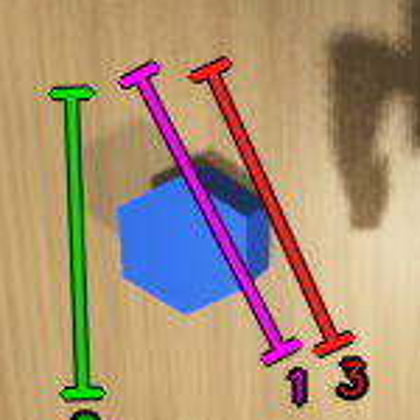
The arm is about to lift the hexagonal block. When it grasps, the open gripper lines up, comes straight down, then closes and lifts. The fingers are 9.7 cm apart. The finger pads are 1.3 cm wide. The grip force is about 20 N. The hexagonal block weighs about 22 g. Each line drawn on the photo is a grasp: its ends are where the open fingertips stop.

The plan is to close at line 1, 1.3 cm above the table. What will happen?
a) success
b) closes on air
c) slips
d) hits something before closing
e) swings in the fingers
a
